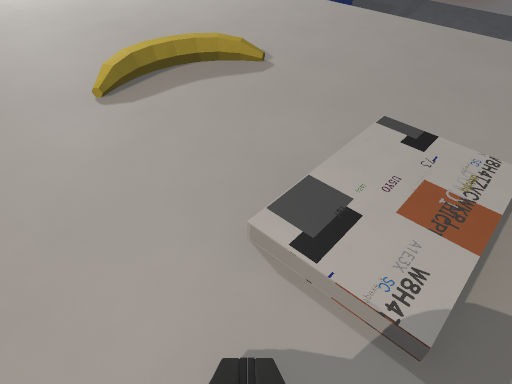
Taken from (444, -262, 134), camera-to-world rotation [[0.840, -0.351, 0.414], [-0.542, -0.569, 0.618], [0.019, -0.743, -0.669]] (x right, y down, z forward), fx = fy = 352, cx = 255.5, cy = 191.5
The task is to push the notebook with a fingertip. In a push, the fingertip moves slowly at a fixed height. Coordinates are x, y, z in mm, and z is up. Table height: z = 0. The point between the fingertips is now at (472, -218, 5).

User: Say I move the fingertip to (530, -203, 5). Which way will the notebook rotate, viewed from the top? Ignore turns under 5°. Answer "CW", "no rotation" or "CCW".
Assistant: no rotation

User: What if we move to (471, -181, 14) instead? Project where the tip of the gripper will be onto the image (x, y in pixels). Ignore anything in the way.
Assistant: (197, 275)

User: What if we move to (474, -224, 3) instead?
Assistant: (262, 379)
